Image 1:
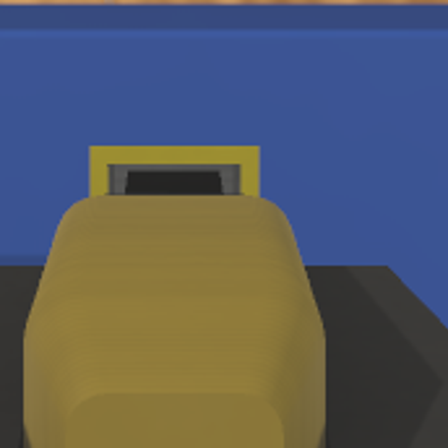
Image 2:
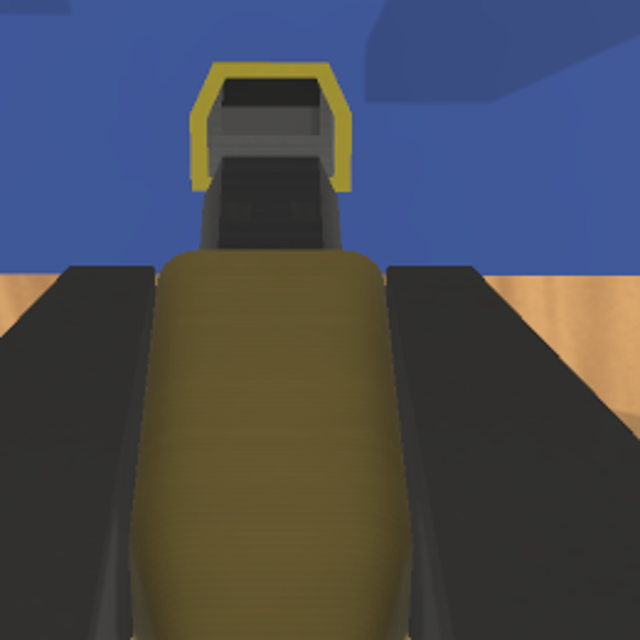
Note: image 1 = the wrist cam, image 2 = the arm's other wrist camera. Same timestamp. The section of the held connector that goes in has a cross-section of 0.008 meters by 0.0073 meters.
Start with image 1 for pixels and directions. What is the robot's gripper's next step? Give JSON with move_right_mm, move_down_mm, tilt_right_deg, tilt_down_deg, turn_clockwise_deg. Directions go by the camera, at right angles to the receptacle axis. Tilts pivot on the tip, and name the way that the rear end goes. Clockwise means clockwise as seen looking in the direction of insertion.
{"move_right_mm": 0.0, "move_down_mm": 0.0, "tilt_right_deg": 0, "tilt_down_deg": 0, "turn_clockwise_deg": 0}
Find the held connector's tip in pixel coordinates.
(174, 257)
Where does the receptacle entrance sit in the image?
(174, 224)
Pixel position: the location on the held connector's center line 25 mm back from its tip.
(174, 406)
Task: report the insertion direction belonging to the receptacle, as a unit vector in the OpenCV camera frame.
[0.00, -0.02, 1.00]
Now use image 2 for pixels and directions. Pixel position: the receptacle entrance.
(271, 127)
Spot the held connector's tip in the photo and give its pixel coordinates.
(270, 206)
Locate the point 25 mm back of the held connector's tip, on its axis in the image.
(270, 533)
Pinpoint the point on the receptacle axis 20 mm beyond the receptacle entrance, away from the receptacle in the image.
(270, 332)
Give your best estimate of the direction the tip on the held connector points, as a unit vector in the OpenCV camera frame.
[0.00, -0.41, 0.91]
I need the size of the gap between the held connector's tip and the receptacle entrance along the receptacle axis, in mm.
8.6 mm
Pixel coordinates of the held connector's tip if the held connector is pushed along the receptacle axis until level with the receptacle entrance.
(271, 127)
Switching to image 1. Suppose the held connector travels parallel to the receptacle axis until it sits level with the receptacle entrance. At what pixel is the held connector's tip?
(174, 224)
